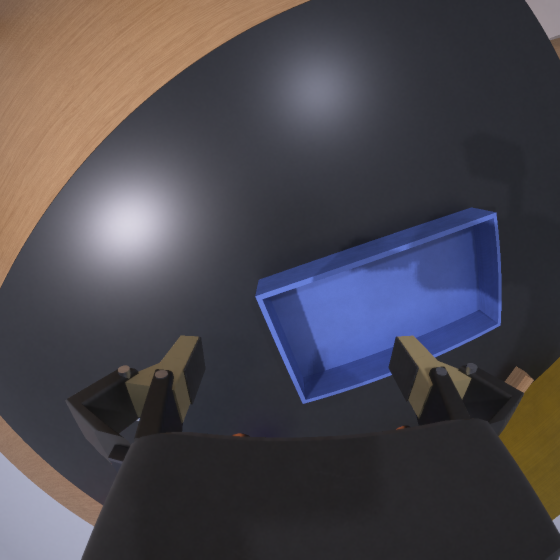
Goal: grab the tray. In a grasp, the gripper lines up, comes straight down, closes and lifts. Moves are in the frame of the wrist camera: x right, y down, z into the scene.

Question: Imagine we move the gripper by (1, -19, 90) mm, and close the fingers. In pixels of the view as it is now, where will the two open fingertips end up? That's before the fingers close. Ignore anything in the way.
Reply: (235, 298) and (348, 299)

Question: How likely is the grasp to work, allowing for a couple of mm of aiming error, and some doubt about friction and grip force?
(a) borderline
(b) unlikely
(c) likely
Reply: a
